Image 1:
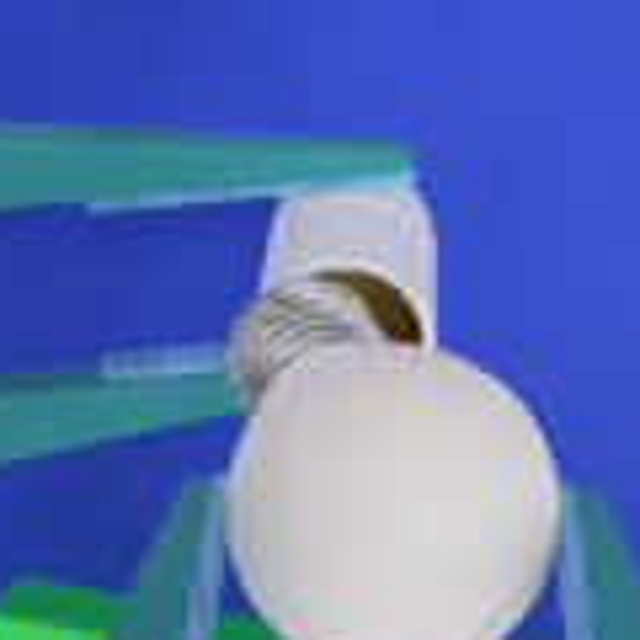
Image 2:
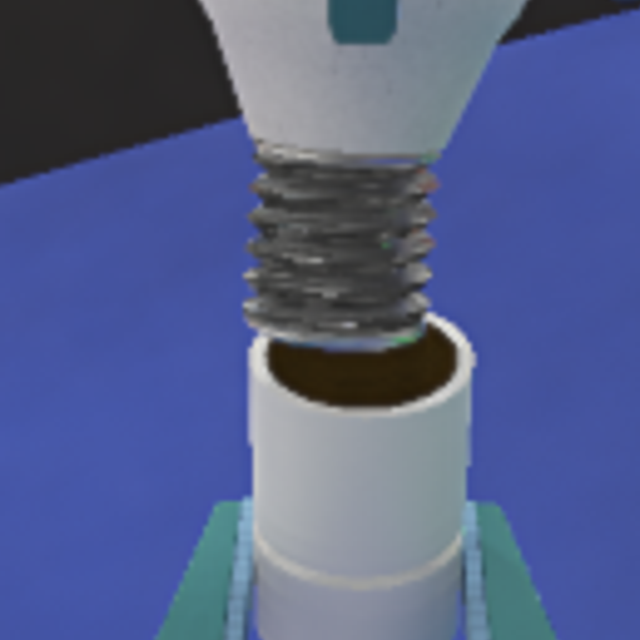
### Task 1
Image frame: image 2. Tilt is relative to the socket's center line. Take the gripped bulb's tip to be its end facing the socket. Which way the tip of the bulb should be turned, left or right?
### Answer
It should be turned to the right.
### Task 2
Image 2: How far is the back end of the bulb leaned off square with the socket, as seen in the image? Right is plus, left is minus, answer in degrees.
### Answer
2.9°
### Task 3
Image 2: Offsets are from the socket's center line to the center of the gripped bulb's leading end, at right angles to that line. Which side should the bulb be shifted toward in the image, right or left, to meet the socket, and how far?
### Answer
Right, 3 mm
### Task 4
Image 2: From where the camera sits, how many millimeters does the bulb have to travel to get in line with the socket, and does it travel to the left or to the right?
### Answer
3 mm, to the right
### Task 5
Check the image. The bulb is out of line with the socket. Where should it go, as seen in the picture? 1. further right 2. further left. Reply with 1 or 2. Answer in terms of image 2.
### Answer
1
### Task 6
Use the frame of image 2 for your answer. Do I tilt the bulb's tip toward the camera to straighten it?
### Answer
No.
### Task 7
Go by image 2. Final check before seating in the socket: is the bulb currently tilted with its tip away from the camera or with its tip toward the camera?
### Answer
It is tilted with its tip 17.1° toward the camera.
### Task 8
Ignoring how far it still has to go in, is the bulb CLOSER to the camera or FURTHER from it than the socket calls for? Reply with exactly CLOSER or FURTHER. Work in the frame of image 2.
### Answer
CLOSER
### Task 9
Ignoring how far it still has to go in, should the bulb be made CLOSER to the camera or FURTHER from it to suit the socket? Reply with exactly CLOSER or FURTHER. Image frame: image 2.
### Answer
FURTHER
